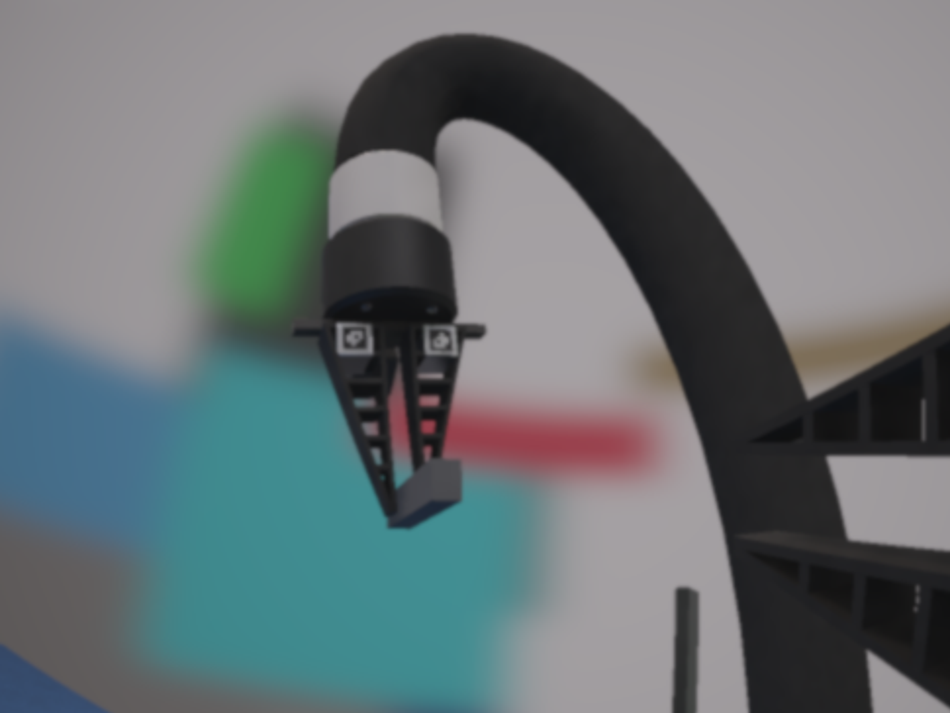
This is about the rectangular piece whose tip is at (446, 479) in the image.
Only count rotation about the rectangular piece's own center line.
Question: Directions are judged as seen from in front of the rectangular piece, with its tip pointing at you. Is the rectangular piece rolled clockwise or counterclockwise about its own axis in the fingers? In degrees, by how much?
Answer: 6° clockwise

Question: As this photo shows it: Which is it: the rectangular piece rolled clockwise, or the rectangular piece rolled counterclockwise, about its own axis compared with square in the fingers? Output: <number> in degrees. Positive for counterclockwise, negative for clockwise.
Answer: -6

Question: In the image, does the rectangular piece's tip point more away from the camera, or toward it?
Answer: Toward
